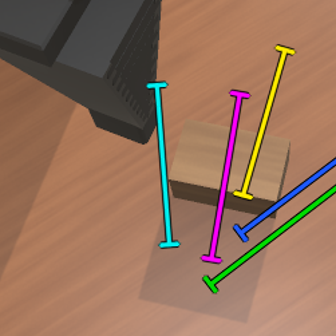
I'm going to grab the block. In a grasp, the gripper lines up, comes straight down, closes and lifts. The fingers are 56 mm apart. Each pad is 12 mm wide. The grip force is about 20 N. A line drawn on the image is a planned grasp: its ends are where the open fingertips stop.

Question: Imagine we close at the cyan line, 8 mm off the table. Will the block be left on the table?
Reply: Yes.
